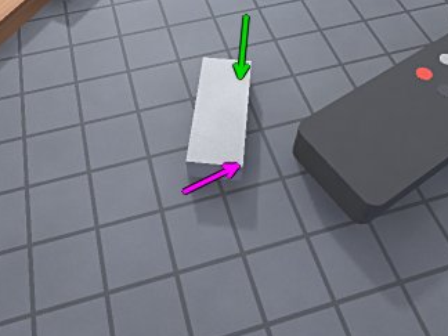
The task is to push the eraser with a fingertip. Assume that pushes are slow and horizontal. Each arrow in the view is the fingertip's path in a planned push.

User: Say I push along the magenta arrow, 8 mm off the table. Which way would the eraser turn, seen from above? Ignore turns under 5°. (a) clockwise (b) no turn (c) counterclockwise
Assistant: c
